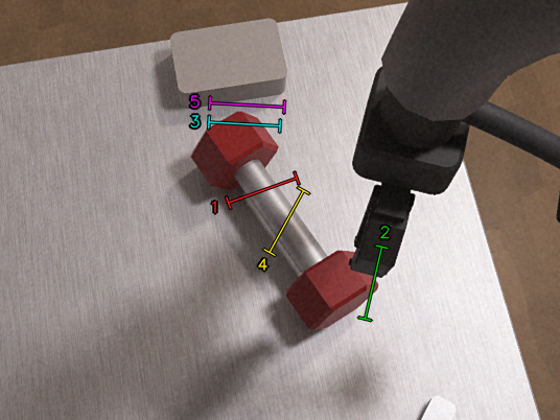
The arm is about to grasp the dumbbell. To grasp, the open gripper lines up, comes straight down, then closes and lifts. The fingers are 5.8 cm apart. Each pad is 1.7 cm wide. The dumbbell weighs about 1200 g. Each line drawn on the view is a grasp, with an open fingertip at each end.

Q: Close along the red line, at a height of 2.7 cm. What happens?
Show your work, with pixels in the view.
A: Open fingertips: [228, 202] and [296, 178]
Way in: clear.
The fingers overlap it by 1.3 cm from their tips.
Width at the pads: 2.7 cm
Once gripped, the pads press on it about 10° from head-on.
Weight: about 1200 g
Center of mass: [282, 218], 2.9 cm horizontally from the middle of where it's gripped
That's more twist than the pads can resist.
Answer: It swings in the fingers, since they grip too far from its center of mass.
